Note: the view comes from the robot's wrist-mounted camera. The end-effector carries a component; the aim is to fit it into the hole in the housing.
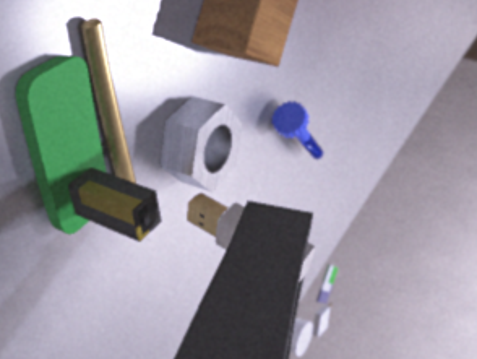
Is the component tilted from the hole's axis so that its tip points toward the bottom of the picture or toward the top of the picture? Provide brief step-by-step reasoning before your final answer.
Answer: Tip at (193, 204)
30 mm back along its center line: (275, 250)
If it were straight, that would be at (277, 233)
The difference has a component of 16.6 px toward the bottom of the picture
At about 3.44 px/mm, that's 16.6 / 3.44 = 4.8 mm
Its rear end leans asin(4.8 / 30) = 9° that way, so its tip points toward the top of the picture
=> up
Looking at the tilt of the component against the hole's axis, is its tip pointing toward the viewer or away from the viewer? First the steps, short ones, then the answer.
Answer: If it were straight, the component would be seen about 58° from end-on
It's seen about 67° from end-on
Its rear end leans 67 - 58 = 9° away from the viewer, so its tip points toward the viewer
=> toward
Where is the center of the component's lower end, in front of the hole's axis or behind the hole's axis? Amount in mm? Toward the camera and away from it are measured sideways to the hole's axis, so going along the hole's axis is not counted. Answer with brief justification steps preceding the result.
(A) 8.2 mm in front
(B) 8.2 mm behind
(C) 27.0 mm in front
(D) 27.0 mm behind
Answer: Tip at (193, 204), hole at (148, 216)
Gap along the axis ≈ 9.0 mm
Pushed straight in, it lands at (171, 196)
Its miss has a component of 15.0 px away from the viewer
Scale that way ≈ 1.84 px/mm
Offset = 15.0 / 1.84 = 8.2 mm
=> B
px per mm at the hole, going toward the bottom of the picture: 3.3
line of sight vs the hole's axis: 54°
